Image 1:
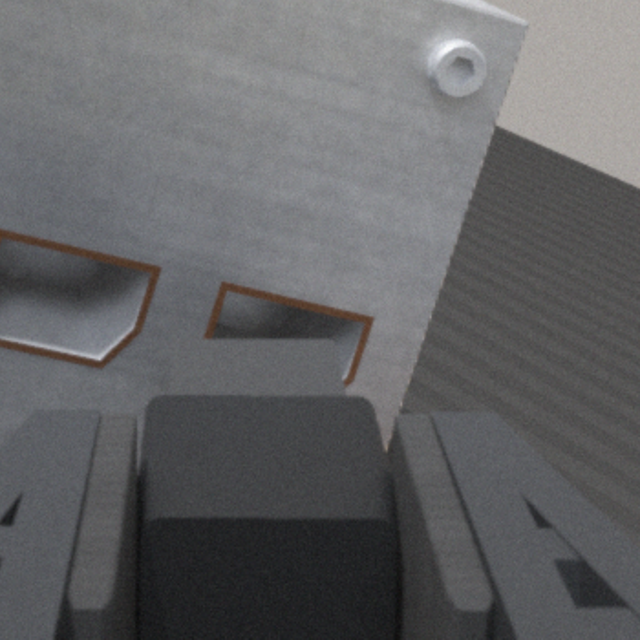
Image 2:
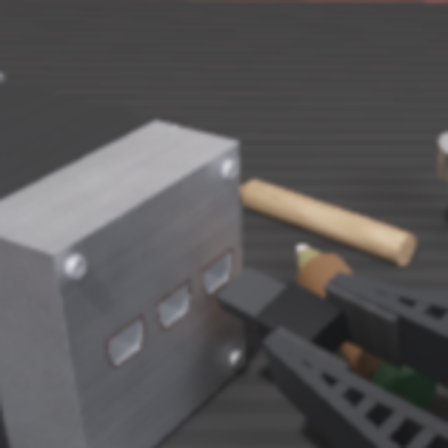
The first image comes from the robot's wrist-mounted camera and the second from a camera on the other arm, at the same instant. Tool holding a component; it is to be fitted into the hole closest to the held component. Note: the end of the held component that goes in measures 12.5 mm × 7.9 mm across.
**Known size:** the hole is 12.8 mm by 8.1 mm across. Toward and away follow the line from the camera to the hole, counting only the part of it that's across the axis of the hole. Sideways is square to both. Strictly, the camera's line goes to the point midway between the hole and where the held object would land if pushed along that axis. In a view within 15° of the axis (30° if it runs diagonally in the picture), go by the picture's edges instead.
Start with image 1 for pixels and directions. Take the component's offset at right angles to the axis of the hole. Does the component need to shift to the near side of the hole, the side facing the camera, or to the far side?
far
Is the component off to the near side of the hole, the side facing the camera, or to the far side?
near
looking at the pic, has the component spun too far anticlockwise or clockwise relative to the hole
anticlockwise
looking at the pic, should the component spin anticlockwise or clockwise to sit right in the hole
clockwise
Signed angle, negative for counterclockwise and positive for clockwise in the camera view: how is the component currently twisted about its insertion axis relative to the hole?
-17°
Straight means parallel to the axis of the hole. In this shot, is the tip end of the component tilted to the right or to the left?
It's tilted to the right.
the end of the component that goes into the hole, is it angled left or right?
right
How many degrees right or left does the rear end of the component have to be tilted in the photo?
9° right.
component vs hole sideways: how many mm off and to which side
3.4 mm, left
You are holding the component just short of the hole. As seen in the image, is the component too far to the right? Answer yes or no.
No
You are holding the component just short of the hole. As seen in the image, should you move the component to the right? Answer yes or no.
Yes
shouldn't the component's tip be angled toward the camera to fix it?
yes
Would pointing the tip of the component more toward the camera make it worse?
No
